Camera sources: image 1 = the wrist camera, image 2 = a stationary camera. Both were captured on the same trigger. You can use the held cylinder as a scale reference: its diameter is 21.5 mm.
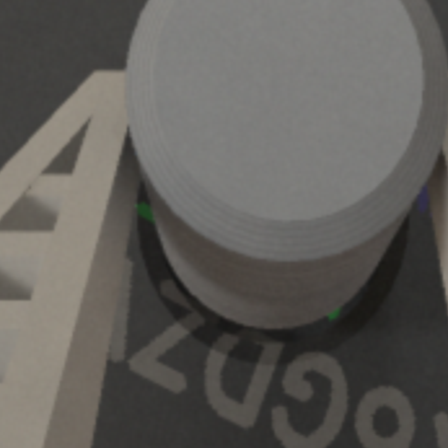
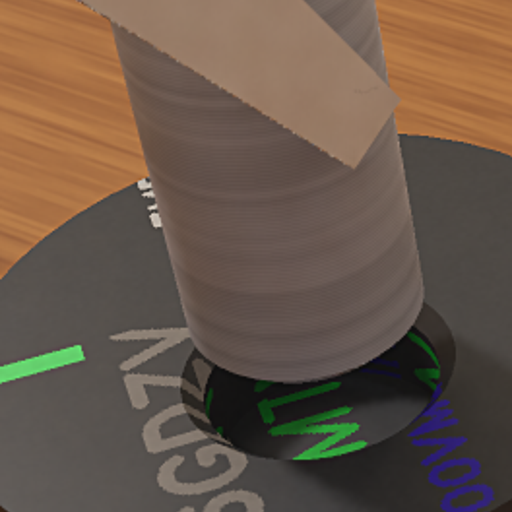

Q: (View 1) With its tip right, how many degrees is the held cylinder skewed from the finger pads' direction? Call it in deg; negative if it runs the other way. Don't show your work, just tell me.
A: -1

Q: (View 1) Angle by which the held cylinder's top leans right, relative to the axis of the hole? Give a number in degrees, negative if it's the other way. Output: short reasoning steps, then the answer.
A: Tip at [273, 195]
30 mm back along its center line: [282, 127]
If it were straight, that would be at [275, 127]
The difference has a component of 6.4 px right
At about 13.41 px/mm, that's 6.4 / 13.41 = 0.5 mm
Its top leans asin(0.5 / 30) = 1° that way, so its tip points left
Answer: 1

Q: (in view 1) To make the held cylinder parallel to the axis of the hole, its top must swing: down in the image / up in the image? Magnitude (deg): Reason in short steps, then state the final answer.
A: Tip at [273, 195]
30 mm back along its center line: [282, 127]
If it were straight, that would be at [275, 127]
The difference has a component of 0.2 px up in the image
At about 14.38 px/mm, that's 0.2 / 14.38 = 0.0 mm
Its top leans asin(0.0 / 30) = 0° that way
Answer: 0 deg
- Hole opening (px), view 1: [273, 206]
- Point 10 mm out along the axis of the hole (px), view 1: [273, 188]
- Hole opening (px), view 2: [318, 367]
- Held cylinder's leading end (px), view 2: [309, 319]
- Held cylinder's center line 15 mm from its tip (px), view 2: [281, 189]
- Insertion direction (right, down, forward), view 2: [0.04, 0.75, 0.66]
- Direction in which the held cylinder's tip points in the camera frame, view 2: [0.02, 0.74, 0.67]
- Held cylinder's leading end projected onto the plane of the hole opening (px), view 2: [319, 366]
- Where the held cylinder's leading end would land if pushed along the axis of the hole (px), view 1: [273, 205]
